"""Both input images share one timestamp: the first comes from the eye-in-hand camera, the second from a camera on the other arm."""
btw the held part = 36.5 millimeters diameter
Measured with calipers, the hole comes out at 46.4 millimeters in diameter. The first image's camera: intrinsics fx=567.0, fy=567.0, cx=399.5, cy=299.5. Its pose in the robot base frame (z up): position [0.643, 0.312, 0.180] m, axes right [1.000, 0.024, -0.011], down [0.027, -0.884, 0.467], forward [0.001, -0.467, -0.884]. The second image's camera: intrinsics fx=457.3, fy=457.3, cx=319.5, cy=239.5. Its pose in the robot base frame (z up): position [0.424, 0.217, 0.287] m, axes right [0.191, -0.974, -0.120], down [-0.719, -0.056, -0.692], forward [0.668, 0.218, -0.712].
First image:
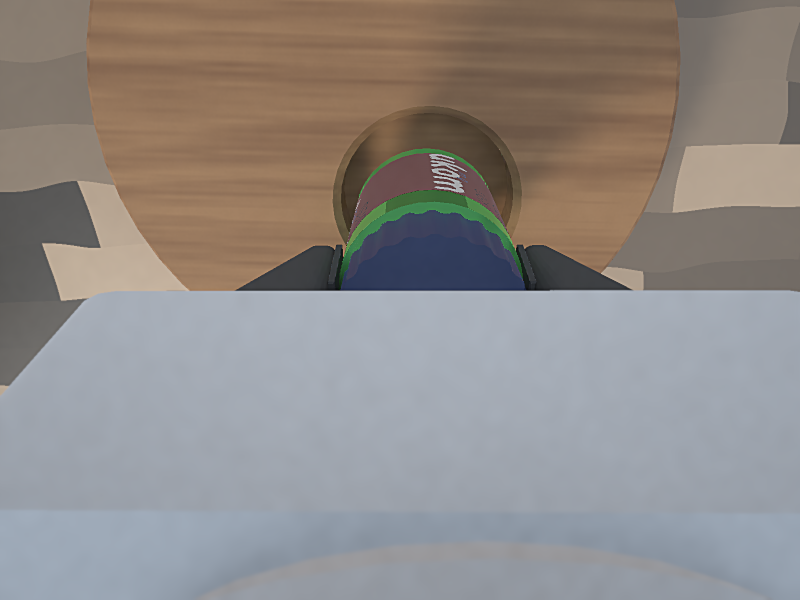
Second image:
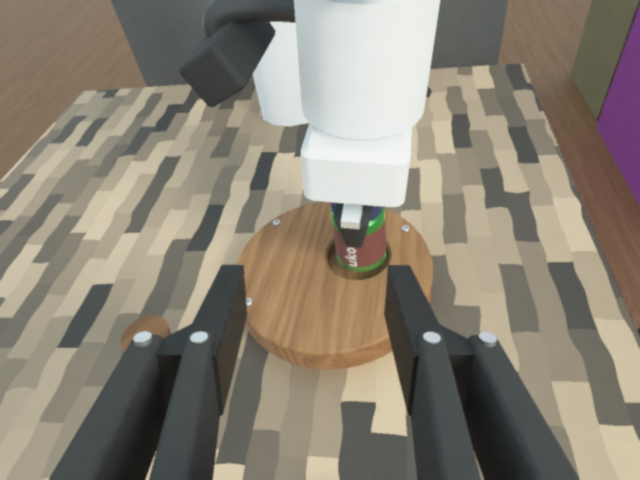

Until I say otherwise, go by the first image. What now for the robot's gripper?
It's lined up and straight, so slide it straight in.
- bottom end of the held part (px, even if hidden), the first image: (424, 215)
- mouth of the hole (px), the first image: (426, 204)
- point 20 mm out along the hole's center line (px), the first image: (429, 231)
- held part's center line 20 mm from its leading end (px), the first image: (426, 242)
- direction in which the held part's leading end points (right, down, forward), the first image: [0.01, -0.46, 0.89]
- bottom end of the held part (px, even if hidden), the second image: (361, 254)
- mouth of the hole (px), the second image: (357, 253)
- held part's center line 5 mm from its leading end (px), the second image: (361, 249)
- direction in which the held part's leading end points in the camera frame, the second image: [0.12, 0.69, 0.71]
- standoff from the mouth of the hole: 0.2 mm
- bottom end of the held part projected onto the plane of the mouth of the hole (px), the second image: (361, 254)
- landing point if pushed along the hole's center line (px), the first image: (424, 214)
